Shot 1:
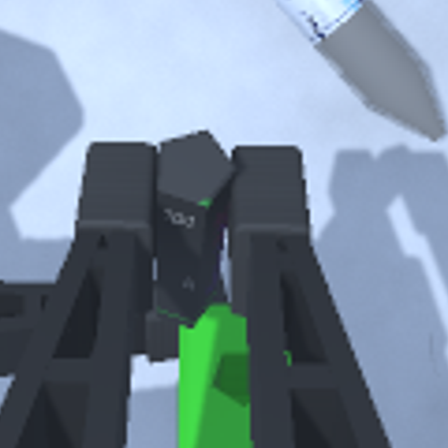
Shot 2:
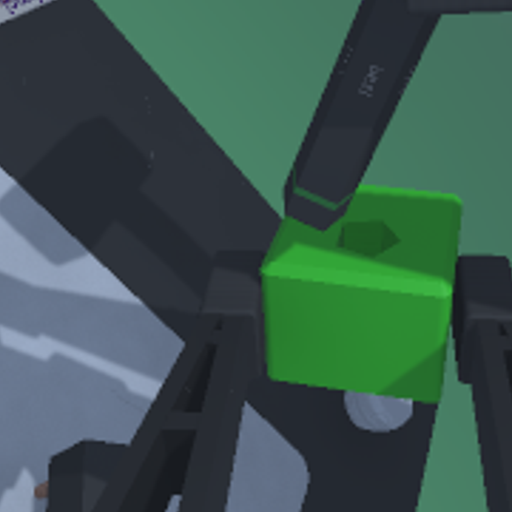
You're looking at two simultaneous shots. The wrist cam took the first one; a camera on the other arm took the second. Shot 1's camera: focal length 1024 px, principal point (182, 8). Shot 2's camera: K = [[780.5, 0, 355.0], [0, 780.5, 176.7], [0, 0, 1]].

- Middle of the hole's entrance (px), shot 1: (242, 376)
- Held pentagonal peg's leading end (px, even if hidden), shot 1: (182, 299)
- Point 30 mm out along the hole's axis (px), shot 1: (250, 276)
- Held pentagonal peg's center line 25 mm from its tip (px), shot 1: (186, 258)
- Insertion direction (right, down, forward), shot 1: [-0.01, 0.79, 0.61]
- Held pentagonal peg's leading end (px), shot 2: (310, 209)
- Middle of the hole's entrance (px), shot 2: (367, 237)
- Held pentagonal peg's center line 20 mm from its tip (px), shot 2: (354, 112)
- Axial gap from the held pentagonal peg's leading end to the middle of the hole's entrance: 12.9 mm
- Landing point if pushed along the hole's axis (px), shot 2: (311, 270)
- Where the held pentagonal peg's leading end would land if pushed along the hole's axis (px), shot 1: (182, 340)
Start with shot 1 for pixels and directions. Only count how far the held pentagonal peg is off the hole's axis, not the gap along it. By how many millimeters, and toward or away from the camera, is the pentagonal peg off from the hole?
7.2 mm away from the camera.
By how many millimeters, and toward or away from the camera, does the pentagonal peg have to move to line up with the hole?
7.2 mm toward the camera.
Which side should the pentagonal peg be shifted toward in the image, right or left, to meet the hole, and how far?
Right, 12.0 mm
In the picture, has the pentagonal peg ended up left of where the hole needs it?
Yes
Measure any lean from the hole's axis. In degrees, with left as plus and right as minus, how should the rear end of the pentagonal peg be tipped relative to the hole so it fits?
+2°
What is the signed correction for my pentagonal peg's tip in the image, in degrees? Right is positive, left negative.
2°
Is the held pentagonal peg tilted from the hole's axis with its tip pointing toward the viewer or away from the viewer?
Away
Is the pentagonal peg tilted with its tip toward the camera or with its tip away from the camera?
It's tilted 21° with its tip away from the camera.
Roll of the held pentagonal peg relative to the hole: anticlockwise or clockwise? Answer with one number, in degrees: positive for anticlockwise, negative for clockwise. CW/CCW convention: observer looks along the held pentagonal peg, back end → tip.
17
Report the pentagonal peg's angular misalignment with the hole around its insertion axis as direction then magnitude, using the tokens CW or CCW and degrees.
CCW 17
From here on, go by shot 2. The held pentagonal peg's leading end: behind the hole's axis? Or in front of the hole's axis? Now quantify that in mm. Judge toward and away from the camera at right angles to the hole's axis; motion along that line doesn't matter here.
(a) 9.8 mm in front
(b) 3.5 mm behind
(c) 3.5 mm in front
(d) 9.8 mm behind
a
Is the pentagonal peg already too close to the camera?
Yes
